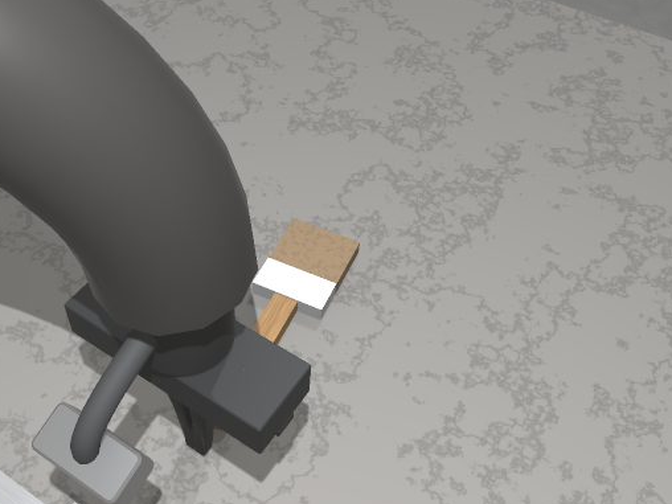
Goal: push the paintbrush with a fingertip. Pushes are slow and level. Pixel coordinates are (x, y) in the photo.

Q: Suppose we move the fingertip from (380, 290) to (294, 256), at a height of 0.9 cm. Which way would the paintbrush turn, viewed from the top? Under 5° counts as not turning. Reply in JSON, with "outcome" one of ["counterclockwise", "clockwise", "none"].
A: {"outcome": "counterclockwise"}
